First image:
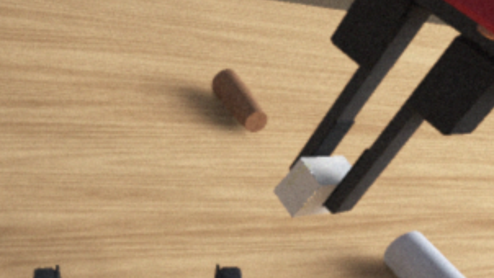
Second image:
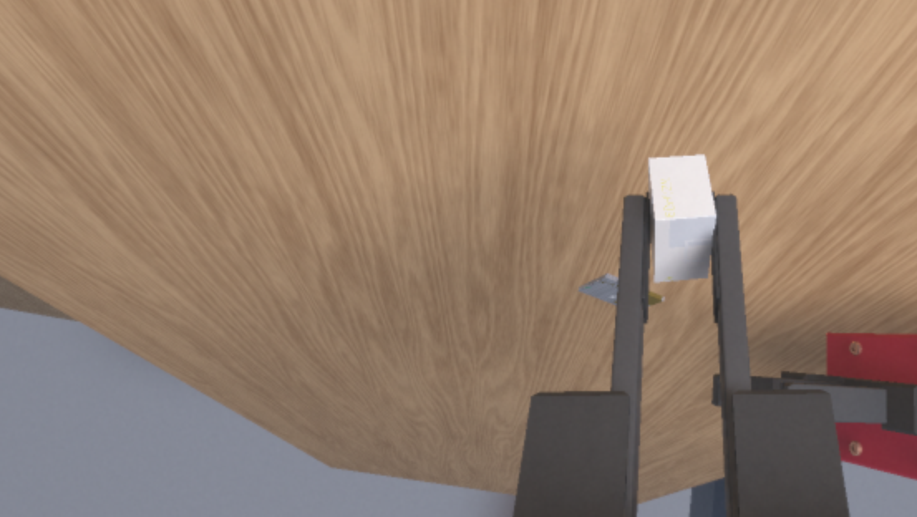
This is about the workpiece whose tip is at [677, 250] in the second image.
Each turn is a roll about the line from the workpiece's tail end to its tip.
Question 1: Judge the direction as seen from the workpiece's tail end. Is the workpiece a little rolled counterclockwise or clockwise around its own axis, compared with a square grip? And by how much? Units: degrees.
Counterclockwise, 6.4 deg
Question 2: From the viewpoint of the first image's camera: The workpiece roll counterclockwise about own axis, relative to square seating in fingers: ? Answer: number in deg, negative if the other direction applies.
-6.4
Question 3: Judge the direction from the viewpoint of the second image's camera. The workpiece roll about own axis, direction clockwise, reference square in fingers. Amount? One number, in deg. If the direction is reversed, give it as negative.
-6.4
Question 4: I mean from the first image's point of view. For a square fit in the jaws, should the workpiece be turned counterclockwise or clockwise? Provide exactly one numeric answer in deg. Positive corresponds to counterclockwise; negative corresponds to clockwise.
+6.4
